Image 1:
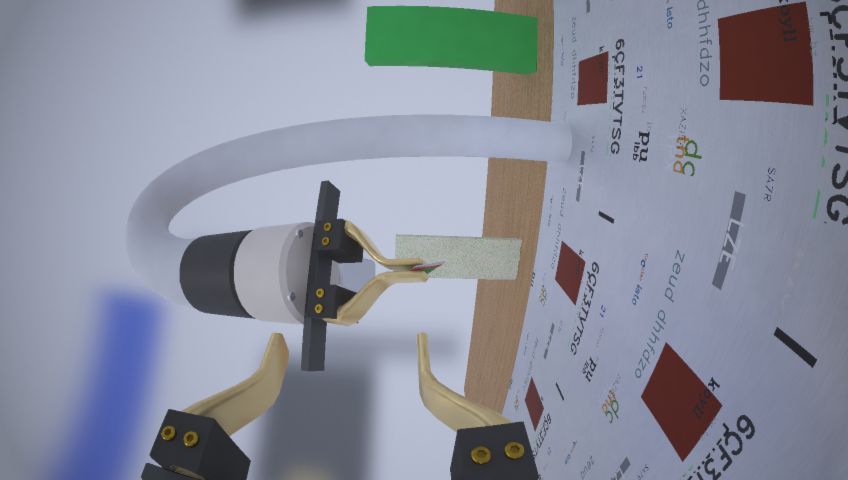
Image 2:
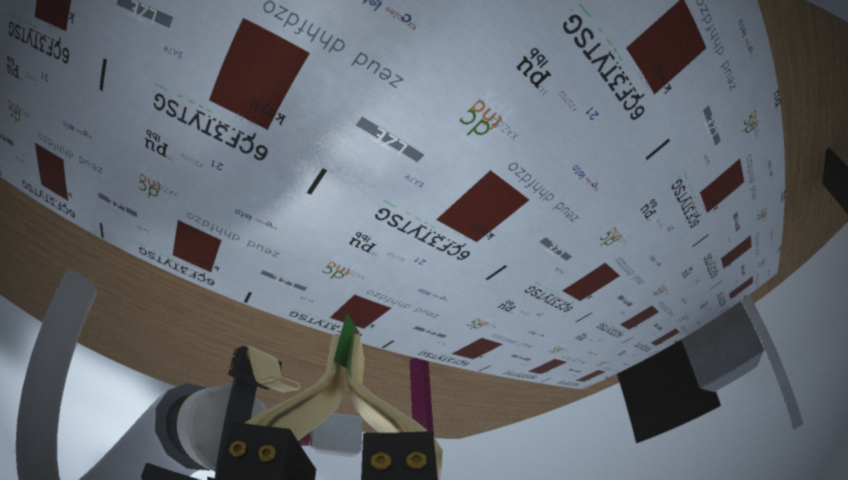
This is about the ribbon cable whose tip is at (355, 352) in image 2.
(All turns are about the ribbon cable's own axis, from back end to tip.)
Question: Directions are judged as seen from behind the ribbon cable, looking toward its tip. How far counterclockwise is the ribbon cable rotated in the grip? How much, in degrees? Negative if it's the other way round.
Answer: -14.1
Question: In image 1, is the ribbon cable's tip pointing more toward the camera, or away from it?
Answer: toward
